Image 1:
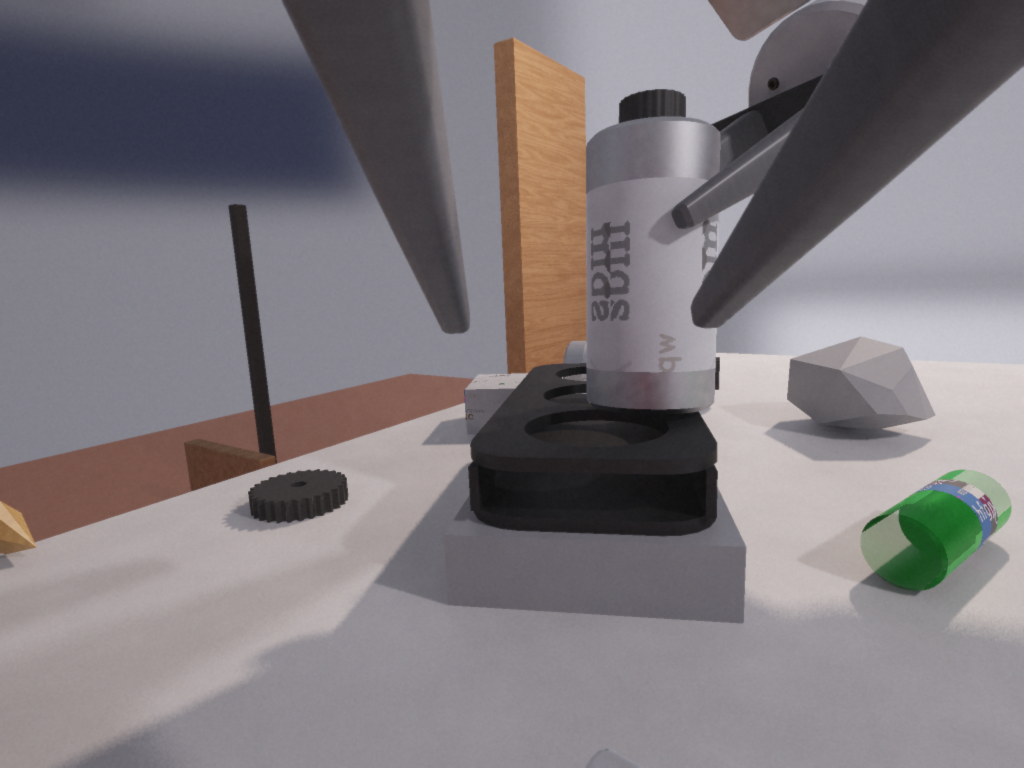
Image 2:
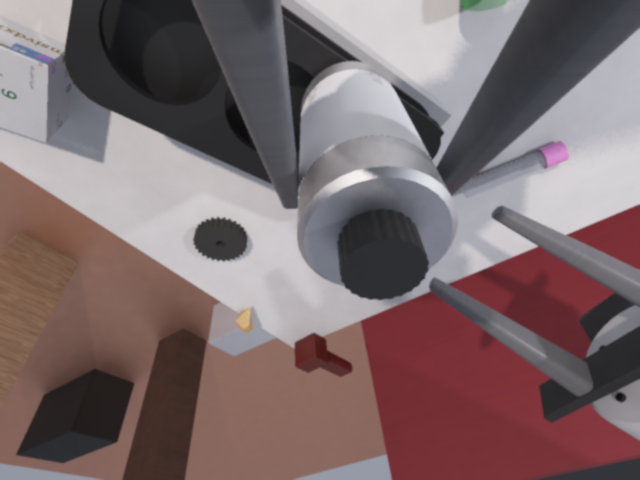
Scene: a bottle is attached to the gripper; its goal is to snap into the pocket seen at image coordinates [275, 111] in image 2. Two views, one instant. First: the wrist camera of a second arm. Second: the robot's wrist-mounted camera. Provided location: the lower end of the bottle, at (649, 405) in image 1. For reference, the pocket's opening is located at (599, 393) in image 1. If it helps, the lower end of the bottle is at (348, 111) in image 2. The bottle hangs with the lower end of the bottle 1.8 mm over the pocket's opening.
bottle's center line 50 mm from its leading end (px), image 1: (650, 269)
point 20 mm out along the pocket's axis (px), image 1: (598, 347)
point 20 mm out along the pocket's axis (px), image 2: (275, 131)
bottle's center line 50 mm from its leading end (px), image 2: (359, 161)
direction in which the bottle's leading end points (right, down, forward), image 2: [-0.03, -0.66, 0.75]
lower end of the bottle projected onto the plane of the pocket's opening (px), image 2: (347, 109)
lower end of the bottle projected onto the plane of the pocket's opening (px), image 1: (648, 409)
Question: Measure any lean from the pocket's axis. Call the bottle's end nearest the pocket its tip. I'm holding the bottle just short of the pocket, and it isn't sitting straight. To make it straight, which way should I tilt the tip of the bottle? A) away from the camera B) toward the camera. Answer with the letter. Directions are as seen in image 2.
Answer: B
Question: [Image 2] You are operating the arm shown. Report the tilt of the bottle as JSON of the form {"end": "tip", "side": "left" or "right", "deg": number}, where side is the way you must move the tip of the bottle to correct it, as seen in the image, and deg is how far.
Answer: {"end": "tip", "side": "left", "deg": 3.0}
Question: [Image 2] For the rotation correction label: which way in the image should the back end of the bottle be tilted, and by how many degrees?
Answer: Right, 3.0°
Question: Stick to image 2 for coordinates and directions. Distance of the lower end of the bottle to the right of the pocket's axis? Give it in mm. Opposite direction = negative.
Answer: 35.0
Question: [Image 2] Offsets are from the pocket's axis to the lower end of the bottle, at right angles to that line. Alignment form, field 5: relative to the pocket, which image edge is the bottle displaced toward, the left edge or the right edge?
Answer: Right edge
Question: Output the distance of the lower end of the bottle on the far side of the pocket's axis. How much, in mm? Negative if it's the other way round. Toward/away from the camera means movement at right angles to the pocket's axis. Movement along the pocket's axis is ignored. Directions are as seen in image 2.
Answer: 5.2
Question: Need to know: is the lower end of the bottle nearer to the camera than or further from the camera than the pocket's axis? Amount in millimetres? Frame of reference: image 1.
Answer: nearer, 29.6 mm
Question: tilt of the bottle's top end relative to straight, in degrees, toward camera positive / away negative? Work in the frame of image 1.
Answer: -4.5°
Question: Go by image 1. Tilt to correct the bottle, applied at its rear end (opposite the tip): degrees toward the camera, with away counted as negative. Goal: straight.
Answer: 4.5°
